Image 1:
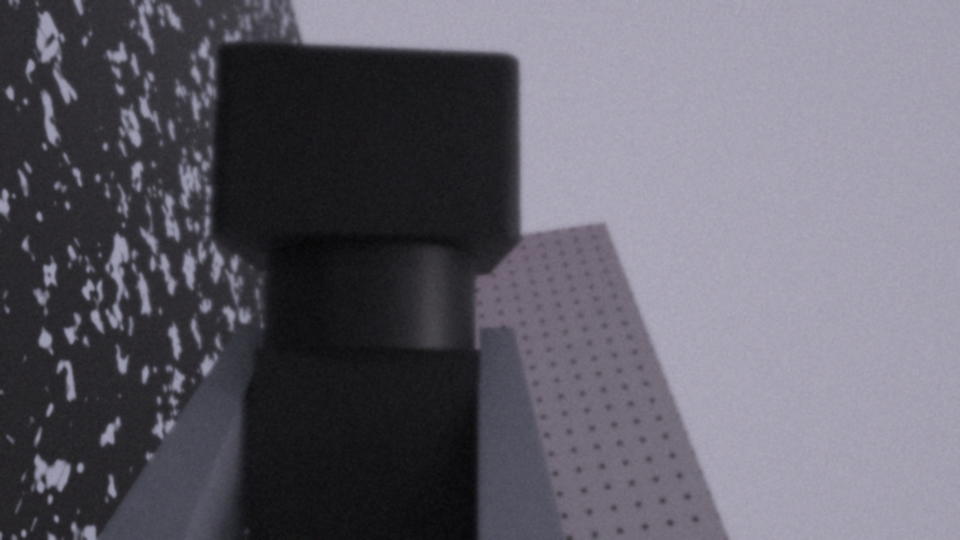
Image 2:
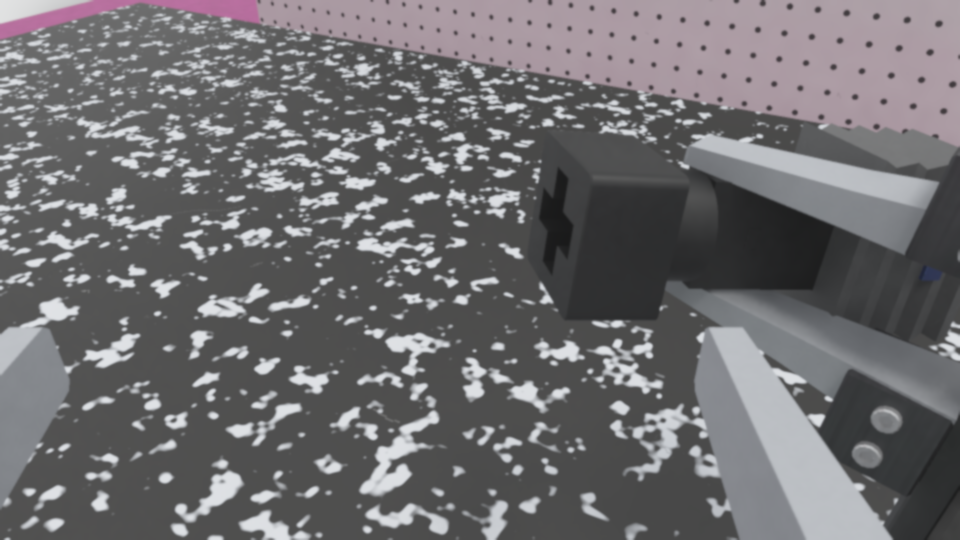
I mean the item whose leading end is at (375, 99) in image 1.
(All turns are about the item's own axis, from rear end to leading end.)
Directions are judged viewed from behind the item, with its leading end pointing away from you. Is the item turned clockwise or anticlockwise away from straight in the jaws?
Clockwise
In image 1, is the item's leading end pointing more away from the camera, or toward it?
Away
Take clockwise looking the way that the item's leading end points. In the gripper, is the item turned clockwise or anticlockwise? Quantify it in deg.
6° clockwise
